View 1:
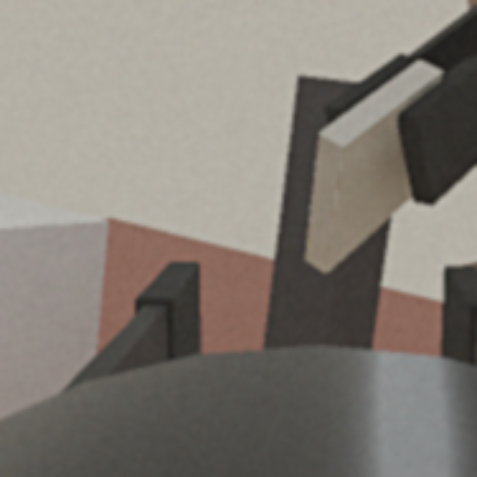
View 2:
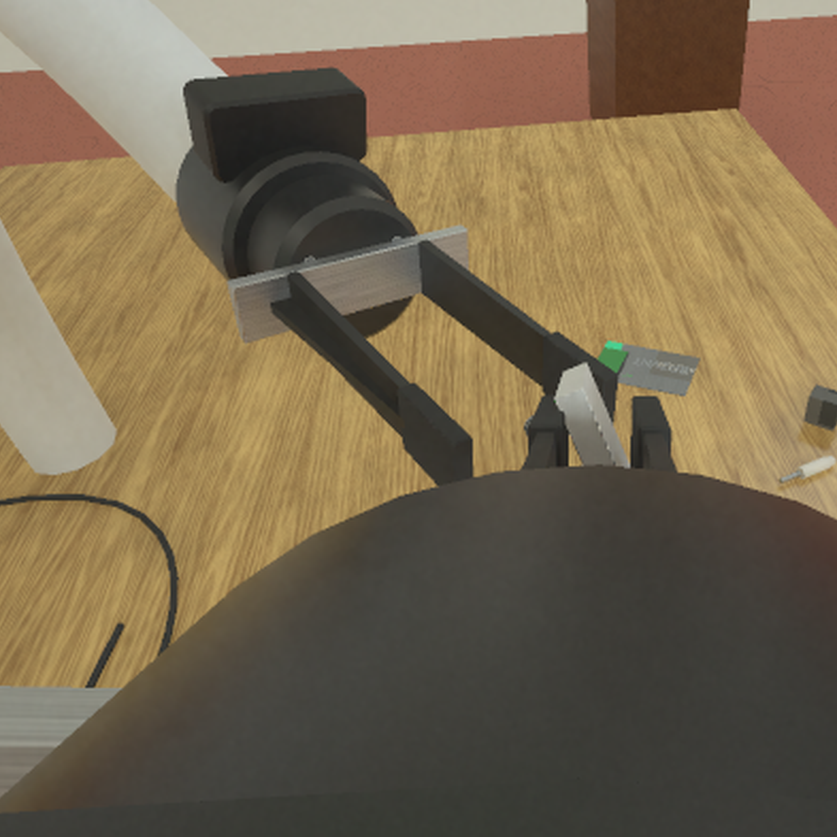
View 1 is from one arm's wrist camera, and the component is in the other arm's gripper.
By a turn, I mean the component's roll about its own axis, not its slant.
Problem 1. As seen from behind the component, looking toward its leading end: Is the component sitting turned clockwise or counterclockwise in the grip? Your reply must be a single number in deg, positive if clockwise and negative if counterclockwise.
-23

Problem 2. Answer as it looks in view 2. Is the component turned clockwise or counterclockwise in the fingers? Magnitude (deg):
23° counterclockwise

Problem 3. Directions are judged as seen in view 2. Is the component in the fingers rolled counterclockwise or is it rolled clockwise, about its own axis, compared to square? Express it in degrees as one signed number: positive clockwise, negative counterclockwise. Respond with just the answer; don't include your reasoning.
-23

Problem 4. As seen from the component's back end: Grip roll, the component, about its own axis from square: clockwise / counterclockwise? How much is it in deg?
23° counterclockwise
